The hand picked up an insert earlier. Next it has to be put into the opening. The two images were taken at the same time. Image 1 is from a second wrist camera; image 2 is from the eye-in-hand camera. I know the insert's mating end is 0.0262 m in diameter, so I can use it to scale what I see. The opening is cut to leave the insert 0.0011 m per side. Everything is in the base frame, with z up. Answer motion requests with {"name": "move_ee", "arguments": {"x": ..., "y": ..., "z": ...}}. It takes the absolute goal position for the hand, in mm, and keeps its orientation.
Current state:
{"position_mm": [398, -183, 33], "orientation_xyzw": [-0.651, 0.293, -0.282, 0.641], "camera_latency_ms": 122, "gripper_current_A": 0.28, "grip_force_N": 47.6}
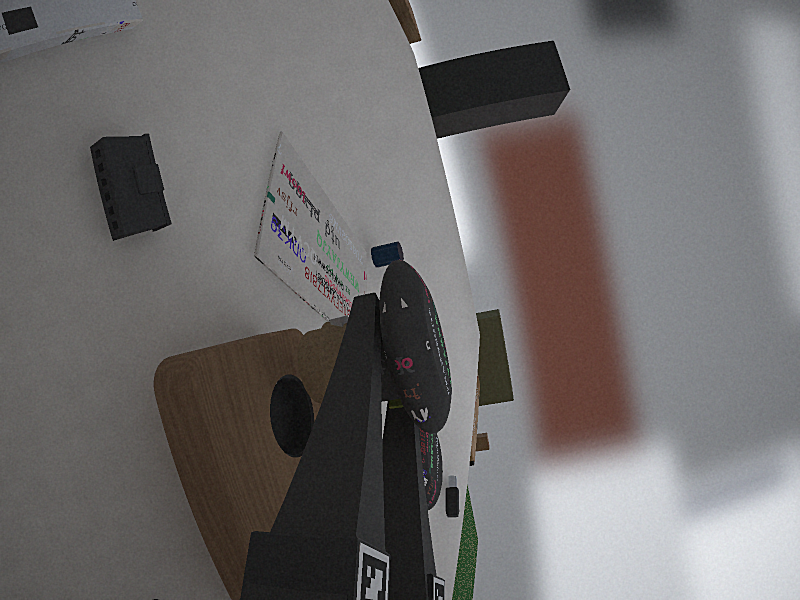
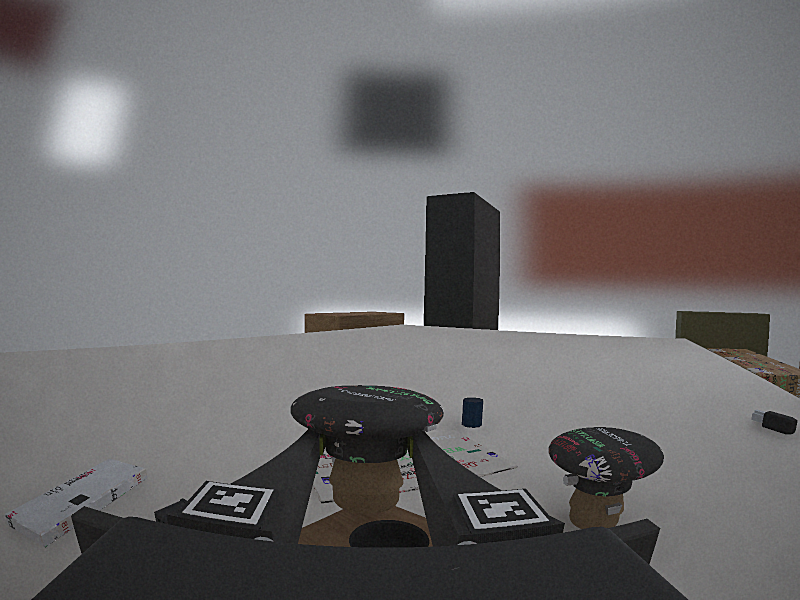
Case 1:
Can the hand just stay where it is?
{"name": "move_ee", "arguments": {"x": 398, "y": -183, "z": 33}}
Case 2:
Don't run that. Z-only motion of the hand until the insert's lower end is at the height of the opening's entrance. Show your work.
Now at [398, -183, 33]
Move by [0, 0, -10]
x: 398 + 0 = 398
y: -183 + 0 = -183
z: 33 - 10 = 23
So: {"name": "move_ee", "arguments": {"x": 398, "y": -183, "z": 23}}
